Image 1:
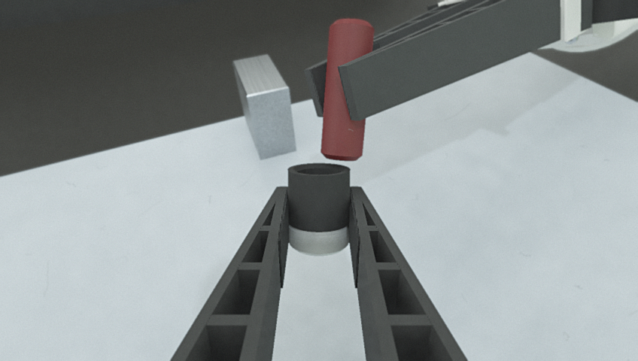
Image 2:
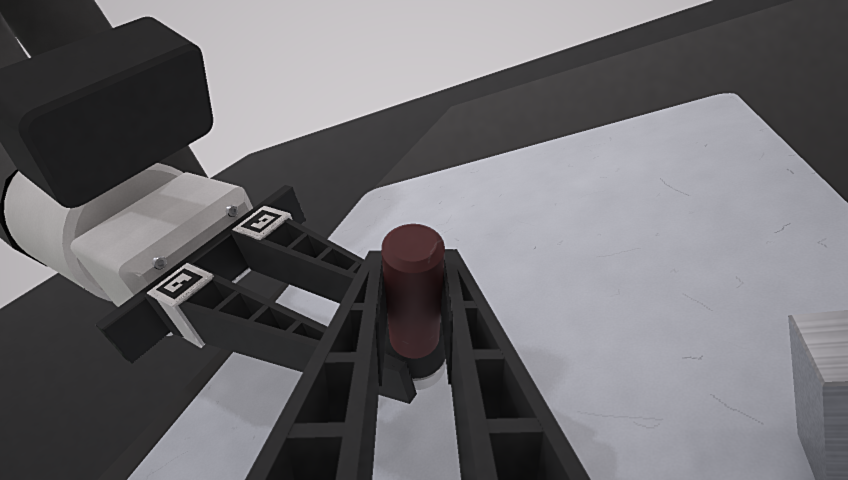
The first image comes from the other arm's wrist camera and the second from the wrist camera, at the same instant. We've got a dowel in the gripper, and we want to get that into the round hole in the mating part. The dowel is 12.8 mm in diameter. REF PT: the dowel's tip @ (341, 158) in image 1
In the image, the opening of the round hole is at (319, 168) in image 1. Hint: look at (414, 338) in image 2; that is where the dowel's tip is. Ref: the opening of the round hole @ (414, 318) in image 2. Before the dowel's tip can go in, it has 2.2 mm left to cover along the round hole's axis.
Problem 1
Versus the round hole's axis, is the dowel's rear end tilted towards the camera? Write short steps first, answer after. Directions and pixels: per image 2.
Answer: If it were straight, the dowel would be seen about 34° from end-on
It's seen about 29° from end-on
Its rear end leans 34 - 29 = 5° towards the camera, so its tip points away from the camera
So: yes
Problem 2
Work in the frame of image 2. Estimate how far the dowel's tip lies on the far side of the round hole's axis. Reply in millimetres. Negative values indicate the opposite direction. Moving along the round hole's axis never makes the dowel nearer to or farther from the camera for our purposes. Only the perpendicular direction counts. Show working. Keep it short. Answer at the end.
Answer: Image 2: tip at (414, 338), round hole at (414, 318)
Image 1: tip at (341, 158), round hole at (319, 168)
Let g be the gap along the axis, d the offset away from image 2's camera, and s the offset to the right in image 2
s ≈ -0.2 mm
In image 2 it looks -5.2 mm out along the axis: 0.59 g + 0.81 d = -5.2
In image 1 it looks 3.0 mm out along the axis: 0.98 g - 0.12 d + 0.17 s = 3.0
Solving: g = 2.1 mm, d = -8.0 mm
So: -8.0
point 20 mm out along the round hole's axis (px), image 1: (319, 99)
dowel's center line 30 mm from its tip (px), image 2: (413, 269)
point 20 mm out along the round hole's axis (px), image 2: (413, 269)
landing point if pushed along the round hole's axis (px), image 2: (414, 343)
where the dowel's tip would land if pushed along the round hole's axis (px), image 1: (340, 165)
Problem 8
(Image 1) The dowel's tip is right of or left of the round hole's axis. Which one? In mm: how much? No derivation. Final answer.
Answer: right, 6.6 mm
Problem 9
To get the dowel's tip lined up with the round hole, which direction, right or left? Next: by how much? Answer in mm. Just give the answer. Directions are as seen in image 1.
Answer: left, 6.6 mm
